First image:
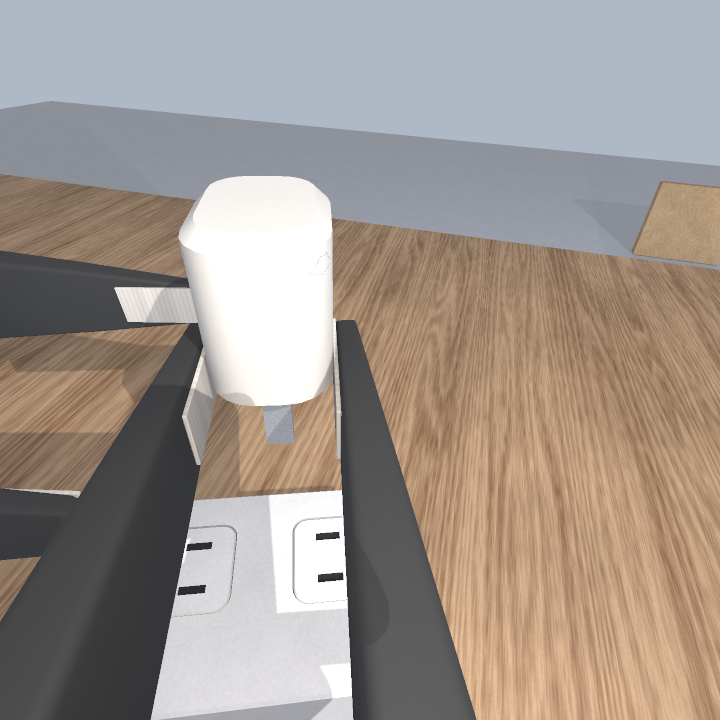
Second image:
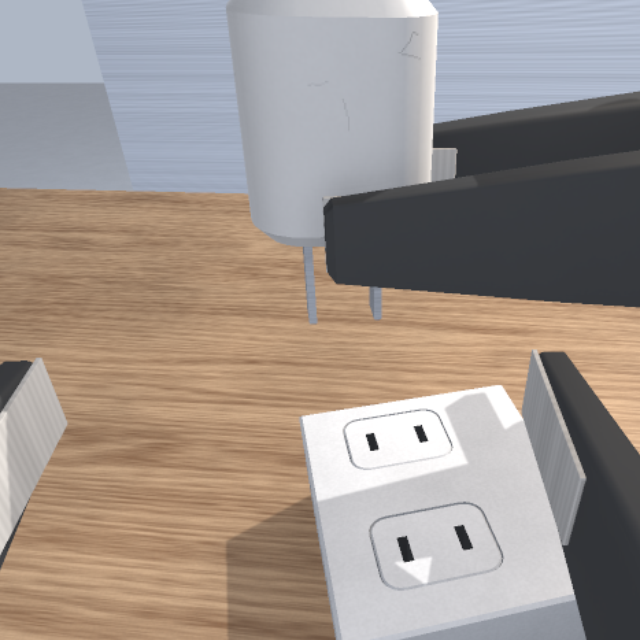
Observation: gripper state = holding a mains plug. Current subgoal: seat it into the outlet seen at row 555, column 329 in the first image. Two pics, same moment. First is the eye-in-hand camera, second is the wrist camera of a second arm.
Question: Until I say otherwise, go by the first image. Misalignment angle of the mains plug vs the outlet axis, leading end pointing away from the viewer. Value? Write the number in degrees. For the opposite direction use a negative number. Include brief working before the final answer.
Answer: If it were straight, the mains plug would be seen about 46° from end-on
It's seen about 43° from end-on
Its top leans 46 - 43 = 3° toward the viewer, so its leading end points away from the viewer
Answer: 3
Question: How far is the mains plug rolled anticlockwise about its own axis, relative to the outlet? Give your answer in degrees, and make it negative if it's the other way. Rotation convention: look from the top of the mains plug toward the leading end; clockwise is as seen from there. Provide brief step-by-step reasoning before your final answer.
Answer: Across its leading end, its midline runs from (270, 422) to (295, 421)
Matched to the outlet, that would run from (270, 423) to (295, 421)
So it's rolled about 2° clockwise
Answer: -2
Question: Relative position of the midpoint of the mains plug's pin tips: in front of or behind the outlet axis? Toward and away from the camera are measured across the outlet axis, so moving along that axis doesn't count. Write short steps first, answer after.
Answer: The first image: leading end at (282, 422), outlet at (329, 555)
The second image: leading end at (344, 315), outlet at (396, 437)
Let g be the gap along the axis, d the offset away from the first image's camera, and s the offset to the right in the first image
s ≈ -10.9 mm
In the first image it looks 30.9 mm out along the axis: 0.51 g + 0.86 d + 0.06 s = 30.9
In the second image it looks 25.1 mm out along the axis: 0.78 g - 0.12 d + 0.61 s = 25.1
Solving: g = 42.5 mm, d = 11.5 mm
Answer: Behind
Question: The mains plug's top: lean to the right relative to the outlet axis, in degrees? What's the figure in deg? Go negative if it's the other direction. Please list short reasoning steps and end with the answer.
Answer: Leading end at (282, 422)
50 mm back along its center line: (262, 232)
If it were straight, that would be at (267, 227)
The difference has a component of 5.0 px to the left
At about 5.54 px/mm, that's 5.0 / 5.54 = 0.9 mm
Its top leans asin(0.9 / 50) = 1° that way, so its leading end points to the right
Answer: -1
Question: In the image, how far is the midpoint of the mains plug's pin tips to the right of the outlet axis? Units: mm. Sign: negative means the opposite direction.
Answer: -10.9
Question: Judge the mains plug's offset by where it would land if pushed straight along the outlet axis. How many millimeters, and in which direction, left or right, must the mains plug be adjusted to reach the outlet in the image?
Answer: 10.9 mm, right
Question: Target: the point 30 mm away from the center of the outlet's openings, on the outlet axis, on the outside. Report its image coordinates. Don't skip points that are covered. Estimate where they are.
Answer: (329, 489)
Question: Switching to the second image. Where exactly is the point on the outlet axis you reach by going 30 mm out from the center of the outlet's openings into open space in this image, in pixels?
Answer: (391, 335)
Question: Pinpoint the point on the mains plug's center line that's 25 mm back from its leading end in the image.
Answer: (339, 191)
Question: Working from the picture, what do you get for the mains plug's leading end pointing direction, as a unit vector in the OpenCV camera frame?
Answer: [-0.03, 0.80, 0.60]
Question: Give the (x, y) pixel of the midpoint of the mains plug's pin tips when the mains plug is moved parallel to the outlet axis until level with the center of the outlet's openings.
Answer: (359, 473)
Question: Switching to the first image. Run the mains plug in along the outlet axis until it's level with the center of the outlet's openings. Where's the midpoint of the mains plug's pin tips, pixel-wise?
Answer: (290, 523)
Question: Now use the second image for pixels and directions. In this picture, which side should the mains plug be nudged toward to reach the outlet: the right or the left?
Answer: It should be nudged toward the right.
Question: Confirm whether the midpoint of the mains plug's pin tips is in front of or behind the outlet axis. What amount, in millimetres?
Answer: 12.6 mm in front
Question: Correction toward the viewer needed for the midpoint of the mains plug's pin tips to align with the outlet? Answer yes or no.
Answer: No
